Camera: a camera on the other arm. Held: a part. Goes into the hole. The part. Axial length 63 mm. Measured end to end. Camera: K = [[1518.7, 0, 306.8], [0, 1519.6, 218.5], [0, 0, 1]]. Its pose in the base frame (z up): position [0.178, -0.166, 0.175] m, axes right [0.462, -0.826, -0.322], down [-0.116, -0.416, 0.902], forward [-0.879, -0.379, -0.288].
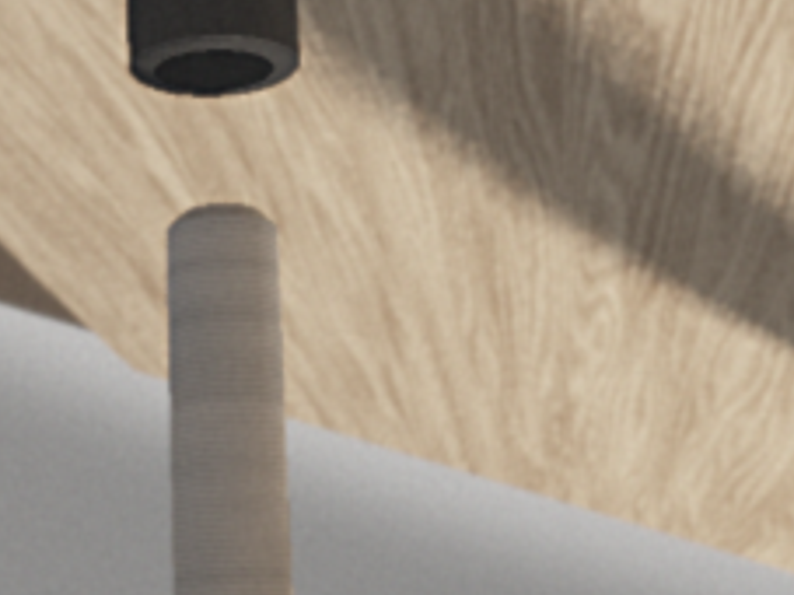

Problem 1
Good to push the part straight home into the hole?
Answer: Not yet. Shift the part 0.92 cm toward the camera. Then guide it straight in.

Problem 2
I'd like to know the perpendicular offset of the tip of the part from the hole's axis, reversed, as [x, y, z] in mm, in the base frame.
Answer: [8.3, 4.1, 0.4]

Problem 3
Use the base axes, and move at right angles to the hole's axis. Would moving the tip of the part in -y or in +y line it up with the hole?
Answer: +y

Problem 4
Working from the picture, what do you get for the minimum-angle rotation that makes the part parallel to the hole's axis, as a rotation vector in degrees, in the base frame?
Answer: [1, -1, -1]

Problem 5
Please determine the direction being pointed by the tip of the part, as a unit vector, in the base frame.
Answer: [-0.15, 0.33, -0.93]

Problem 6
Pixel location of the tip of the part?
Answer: x=221, y=213

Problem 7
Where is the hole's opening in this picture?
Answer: x=214, y=70

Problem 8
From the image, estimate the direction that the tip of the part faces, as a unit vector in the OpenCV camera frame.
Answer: [-0.04, -0.96, 0.27]

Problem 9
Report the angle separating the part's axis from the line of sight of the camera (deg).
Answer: 74°

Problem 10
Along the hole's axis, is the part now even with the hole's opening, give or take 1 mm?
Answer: no

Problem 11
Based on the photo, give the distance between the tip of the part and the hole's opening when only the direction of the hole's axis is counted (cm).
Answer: 1.09 cm

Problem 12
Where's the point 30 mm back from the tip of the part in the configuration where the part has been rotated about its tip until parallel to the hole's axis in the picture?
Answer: x=234, y=537

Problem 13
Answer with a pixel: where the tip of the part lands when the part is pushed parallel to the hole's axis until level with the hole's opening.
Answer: x=216, y=103

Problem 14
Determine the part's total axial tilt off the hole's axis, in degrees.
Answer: 2°
